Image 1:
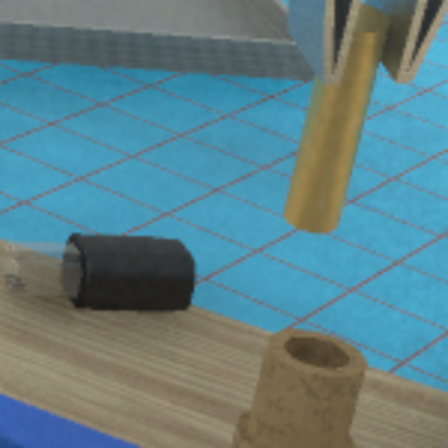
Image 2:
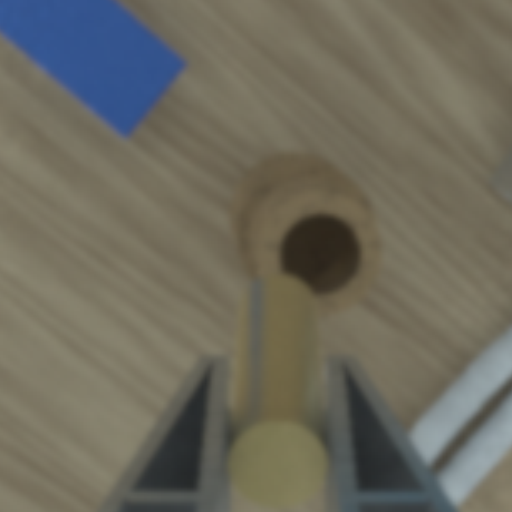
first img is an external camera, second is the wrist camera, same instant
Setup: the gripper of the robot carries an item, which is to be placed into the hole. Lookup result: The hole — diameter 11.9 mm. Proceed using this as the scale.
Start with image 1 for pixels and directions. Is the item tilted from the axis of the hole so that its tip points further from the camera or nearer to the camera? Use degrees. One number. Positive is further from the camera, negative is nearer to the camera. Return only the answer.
11
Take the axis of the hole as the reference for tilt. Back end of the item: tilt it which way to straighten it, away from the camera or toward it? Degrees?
Away from the camera, 11°
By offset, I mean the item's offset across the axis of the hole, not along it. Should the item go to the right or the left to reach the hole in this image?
The right
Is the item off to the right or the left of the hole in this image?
The left
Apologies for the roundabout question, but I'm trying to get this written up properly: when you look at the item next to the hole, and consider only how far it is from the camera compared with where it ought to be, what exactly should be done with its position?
Move it farther from the camera
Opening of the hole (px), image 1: (316, 352)
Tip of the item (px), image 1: (311, 217)
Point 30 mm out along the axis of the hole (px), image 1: (354, 198)
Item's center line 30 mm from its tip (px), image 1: (347, 68)
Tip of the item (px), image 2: (277, 310)
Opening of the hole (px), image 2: (320, 254)
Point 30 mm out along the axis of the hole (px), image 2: (348, 295)
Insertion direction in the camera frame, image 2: [-0.09, -0.30, 0.95]
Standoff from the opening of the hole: 27.2 mm
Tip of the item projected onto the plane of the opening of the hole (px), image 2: (261, 271)
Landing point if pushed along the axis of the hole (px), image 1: (278, 357)
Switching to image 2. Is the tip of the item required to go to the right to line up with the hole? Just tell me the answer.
Yes
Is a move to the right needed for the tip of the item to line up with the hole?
Yes
